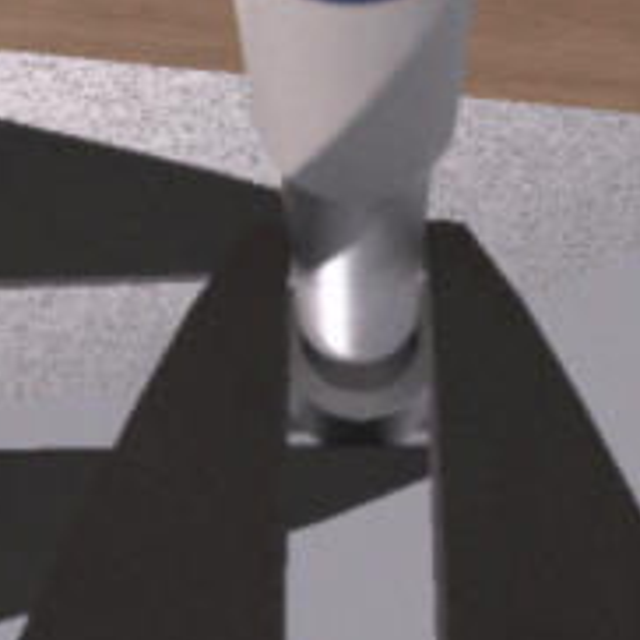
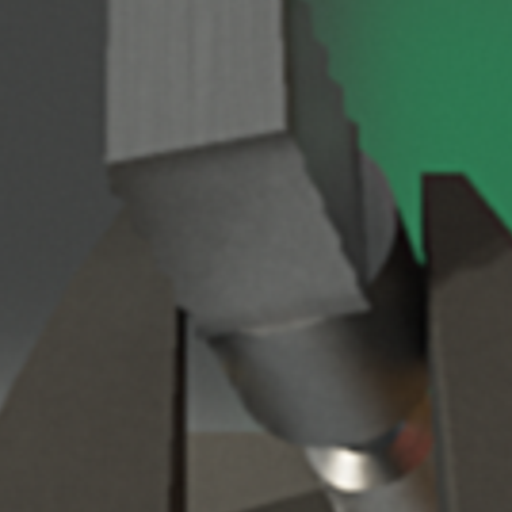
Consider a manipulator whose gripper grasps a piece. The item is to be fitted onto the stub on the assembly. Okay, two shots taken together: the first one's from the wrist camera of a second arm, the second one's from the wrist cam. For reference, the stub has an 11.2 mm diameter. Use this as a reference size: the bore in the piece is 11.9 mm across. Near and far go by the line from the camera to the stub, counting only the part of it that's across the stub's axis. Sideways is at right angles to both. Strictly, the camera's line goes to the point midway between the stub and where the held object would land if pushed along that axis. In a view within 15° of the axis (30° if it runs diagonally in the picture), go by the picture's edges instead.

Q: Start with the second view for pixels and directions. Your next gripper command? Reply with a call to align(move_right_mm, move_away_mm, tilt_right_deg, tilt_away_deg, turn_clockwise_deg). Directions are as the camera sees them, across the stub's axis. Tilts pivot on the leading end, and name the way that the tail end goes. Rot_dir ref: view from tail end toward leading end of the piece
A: align(-0.3, -0.2, 0, 0, 0)

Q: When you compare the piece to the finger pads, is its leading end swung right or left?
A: Right
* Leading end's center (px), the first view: (360, 334)
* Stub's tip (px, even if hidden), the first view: (357, 310)
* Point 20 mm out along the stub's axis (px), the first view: (357, 360)
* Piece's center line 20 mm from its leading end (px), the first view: (360, 381)
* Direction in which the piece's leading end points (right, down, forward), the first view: [-0.02, -0.29, -0.96]
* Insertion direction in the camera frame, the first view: [-0.02, -0.28, -0.96]
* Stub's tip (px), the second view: (364, 415)
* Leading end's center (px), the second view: (338, 352)
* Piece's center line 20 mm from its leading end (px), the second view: (269, 210)
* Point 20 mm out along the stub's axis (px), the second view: (303, 287)
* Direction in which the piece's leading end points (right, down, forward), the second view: [0.26, 0.54, 0.80]
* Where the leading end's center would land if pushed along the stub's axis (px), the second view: (366, 412)
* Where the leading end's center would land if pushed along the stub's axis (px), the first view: (359, 307)
